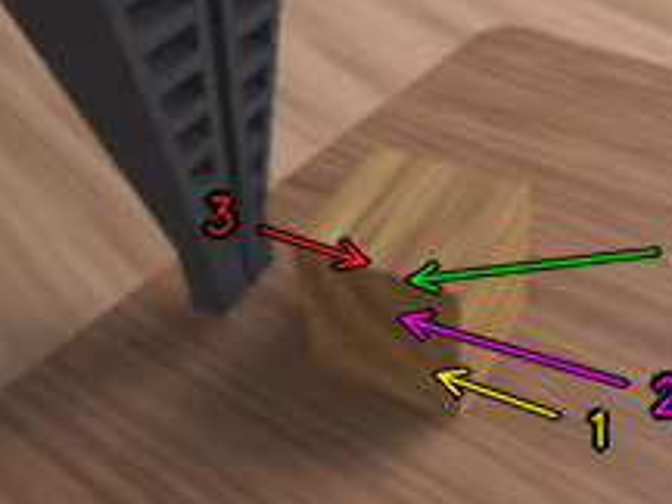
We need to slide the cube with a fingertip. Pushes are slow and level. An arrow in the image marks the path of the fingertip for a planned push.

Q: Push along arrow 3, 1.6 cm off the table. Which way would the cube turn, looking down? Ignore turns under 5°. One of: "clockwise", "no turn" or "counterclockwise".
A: no turn
